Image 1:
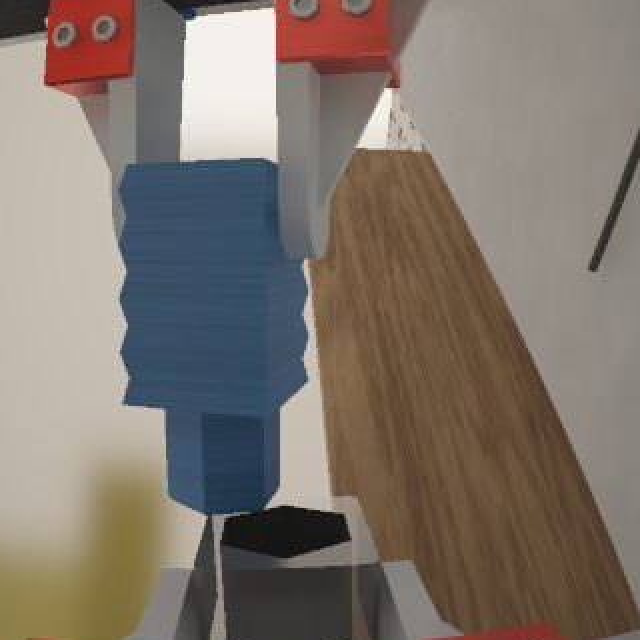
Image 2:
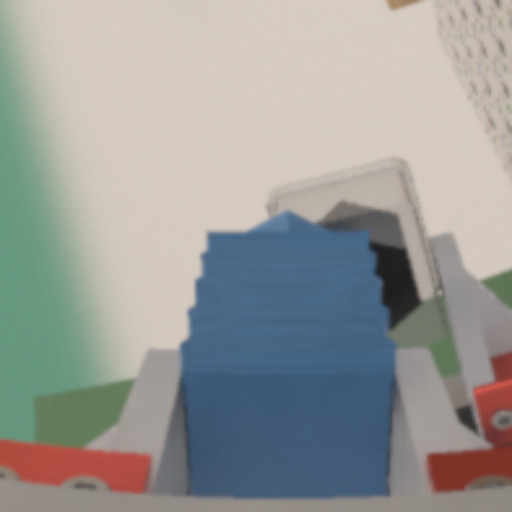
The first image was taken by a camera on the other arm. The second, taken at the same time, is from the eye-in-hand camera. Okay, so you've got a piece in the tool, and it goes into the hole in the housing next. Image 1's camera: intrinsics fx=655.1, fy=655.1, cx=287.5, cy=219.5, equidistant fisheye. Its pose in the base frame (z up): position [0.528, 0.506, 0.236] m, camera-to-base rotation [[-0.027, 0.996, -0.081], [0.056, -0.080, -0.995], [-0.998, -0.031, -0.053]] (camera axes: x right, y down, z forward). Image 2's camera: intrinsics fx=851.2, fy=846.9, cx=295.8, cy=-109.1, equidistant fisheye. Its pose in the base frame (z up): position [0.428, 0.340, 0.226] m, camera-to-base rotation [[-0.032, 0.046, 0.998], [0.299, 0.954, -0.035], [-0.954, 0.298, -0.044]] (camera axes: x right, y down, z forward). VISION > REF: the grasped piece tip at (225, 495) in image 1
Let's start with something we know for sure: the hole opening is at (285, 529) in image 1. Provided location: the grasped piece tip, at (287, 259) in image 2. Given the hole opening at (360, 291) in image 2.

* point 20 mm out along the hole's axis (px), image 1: (281, 410)

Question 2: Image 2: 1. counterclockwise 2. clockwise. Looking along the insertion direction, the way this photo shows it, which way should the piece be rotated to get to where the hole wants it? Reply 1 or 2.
1

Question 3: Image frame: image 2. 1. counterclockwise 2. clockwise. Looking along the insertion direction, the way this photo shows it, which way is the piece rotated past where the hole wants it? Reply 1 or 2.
2
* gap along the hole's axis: 2.4 mm

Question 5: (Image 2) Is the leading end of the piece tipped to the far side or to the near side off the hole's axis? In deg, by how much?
2° to the near side

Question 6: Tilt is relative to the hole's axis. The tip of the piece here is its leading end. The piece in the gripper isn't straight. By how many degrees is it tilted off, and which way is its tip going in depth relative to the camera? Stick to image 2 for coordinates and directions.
2°, tip toward the camera
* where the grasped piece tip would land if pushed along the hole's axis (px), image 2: (288, 254)
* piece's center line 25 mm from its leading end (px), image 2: (288, 329)
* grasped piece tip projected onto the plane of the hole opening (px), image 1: (225, 508)

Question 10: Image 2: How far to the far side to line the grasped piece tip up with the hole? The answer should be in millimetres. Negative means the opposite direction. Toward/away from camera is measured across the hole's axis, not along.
7.7

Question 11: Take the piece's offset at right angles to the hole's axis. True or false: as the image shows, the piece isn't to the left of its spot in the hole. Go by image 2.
False

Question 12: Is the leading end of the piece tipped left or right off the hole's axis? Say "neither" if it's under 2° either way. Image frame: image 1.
neither
